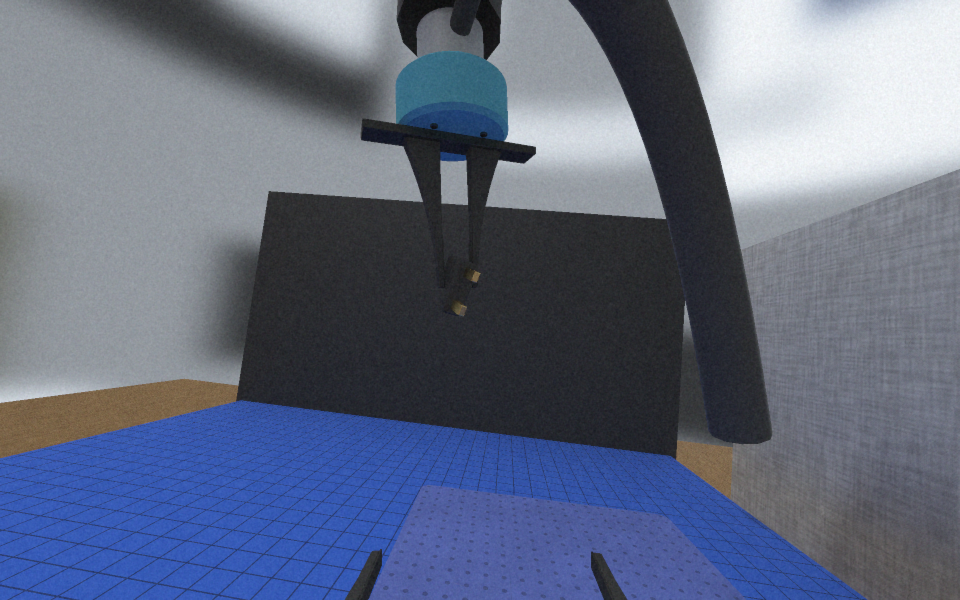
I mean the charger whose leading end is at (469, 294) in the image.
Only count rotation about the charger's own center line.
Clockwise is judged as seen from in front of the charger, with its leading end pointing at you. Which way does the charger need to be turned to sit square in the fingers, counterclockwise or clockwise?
counterclockwise
